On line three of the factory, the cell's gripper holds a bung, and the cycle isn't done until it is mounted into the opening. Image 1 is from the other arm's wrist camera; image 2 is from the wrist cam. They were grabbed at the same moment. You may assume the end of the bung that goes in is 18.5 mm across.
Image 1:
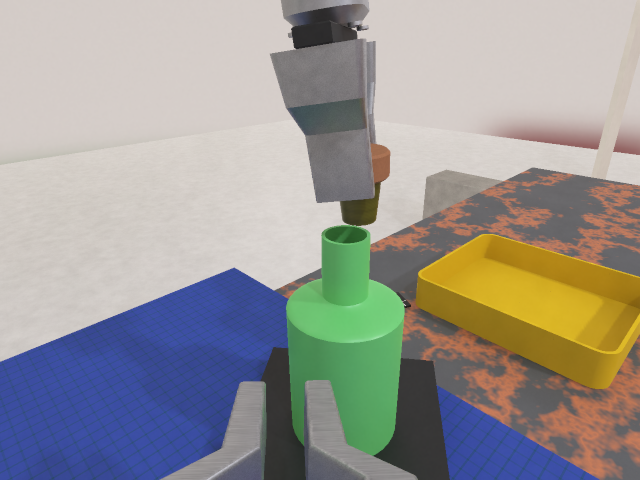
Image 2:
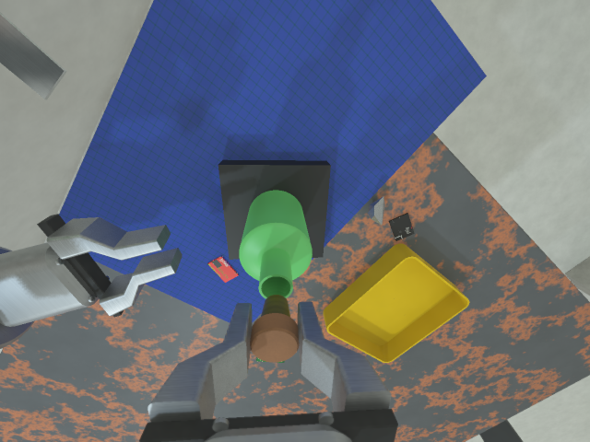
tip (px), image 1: (359, 218)
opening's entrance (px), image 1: (345, 234)
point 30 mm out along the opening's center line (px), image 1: (346, 170)
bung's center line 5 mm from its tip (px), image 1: (359, 208)
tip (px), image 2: (276, 303)
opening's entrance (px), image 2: (276, 288)
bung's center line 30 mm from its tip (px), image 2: (274, 345)
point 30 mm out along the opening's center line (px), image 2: (275, 325)
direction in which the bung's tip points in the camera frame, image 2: [-0.04, -0.41, 0.91]
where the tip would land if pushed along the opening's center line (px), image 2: (276, 295)
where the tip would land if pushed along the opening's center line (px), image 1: (358, 235)

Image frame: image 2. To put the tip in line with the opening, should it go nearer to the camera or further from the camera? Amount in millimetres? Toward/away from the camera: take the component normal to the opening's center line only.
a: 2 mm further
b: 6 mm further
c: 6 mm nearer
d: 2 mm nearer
c

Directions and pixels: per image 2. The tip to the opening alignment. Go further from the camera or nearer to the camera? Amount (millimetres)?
nearer, 6 mm

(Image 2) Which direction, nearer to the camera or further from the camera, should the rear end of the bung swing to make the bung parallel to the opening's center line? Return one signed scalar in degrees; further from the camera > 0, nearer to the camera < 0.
1.5

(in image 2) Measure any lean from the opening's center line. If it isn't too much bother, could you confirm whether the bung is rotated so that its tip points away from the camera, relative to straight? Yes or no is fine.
Yes

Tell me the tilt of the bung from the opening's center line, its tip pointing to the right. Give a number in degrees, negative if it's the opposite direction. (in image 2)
1.8

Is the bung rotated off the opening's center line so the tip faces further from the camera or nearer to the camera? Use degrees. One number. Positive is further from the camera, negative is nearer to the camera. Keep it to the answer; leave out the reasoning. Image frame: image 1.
1.7

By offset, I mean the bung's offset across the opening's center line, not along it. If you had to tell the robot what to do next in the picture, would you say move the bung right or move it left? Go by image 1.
I'd say move it left.
